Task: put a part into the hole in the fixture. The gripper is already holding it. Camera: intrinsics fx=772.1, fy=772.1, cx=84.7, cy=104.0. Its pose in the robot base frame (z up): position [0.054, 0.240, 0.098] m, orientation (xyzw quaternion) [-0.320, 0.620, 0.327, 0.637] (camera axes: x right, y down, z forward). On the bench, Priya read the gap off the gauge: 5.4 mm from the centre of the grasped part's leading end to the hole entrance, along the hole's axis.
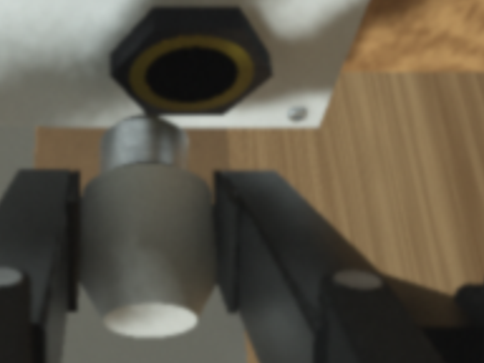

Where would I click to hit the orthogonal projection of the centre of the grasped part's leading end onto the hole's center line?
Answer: (193, 99)

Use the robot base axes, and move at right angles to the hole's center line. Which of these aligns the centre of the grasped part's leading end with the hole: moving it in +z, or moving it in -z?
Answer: -z

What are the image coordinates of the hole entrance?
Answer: (191, 75)

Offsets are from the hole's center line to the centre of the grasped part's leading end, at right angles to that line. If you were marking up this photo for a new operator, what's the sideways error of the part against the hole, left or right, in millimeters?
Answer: Left, 9.3 mm

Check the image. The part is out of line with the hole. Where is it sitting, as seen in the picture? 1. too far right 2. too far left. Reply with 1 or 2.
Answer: 2

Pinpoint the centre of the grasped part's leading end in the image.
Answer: (143, 132)

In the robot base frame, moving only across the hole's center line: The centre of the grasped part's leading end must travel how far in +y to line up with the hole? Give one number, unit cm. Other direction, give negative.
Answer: -1.06

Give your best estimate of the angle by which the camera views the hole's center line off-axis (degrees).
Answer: 53

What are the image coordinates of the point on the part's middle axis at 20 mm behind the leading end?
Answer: (146, 227)

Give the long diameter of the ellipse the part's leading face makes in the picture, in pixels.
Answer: 61

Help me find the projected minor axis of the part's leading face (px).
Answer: 34

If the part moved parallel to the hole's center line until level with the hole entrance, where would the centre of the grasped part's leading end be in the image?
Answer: (143, 109)

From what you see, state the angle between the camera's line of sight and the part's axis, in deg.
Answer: 57

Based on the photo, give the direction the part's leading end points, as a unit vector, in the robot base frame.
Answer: [1.00, 0.00, 0.00]

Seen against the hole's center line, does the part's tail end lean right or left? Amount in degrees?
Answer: 0°

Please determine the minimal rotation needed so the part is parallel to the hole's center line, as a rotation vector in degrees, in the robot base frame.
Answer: [0, 0, 0]

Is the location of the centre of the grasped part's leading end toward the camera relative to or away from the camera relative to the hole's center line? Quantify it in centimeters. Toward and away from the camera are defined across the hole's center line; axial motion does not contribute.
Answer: 0.97 cm away

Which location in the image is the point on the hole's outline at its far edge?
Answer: (191, 103)
